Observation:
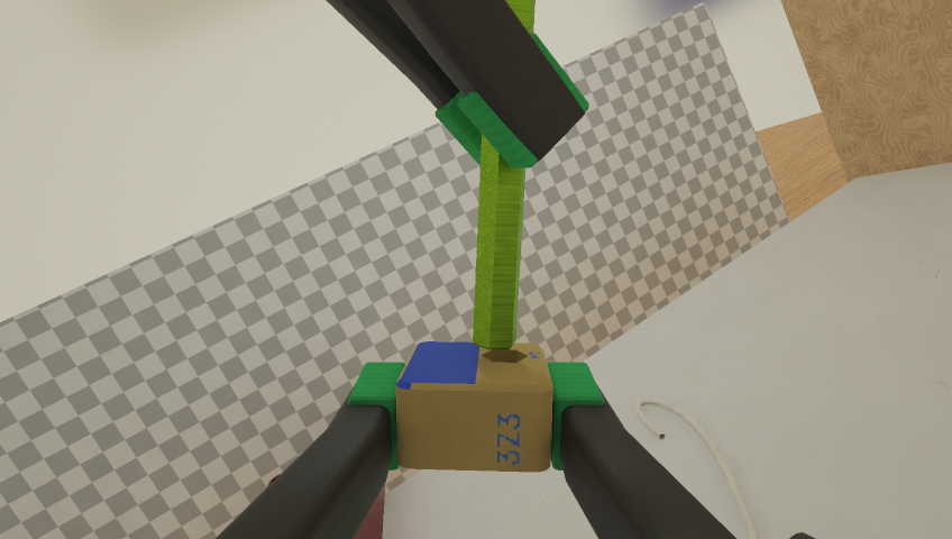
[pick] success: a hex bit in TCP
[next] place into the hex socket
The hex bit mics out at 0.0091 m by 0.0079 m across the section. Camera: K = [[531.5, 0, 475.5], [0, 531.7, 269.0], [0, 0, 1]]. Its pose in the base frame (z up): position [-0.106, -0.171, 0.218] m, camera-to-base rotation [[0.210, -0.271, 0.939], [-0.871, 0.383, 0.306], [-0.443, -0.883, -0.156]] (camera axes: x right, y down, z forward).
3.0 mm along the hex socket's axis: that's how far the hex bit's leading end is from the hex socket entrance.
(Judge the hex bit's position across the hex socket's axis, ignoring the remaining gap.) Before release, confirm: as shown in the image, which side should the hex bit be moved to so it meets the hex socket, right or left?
Right

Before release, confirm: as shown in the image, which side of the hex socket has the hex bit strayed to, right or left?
Left

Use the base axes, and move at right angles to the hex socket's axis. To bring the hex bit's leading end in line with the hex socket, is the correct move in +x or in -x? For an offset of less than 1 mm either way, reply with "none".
+x

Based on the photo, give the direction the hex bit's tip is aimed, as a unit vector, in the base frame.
[-0.12, 0.47, -0.88]

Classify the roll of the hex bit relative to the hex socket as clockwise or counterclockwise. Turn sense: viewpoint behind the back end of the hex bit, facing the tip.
counterclockwise

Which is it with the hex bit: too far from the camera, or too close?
Too close to the camera, 2 mm.

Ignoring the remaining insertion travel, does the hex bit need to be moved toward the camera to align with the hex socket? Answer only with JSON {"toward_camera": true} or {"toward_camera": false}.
{"toward_camera": false}

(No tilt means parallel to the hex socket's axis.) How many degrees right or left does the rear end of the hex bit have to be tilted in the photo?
2° left.

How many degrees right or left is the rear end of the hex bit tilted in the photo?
2° right.

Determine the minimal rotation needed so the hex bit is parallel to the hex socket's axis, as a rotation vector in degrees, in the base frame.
[-2, 0, 0]

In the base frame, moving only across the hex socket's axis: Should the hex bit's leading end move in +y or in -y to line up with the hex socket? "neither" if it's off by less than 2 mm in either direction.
neither
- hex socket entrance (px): [504, 355]
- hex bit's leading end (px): [494, 344]
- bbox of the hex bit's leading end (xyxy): [476, 339, 512, 349]
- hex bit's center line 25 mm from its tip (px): [500, 219]
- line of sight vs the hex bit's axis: 73 degrees
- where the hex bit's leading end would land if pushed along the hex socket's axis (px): [494, 358]
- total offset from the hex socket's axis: 3 mm
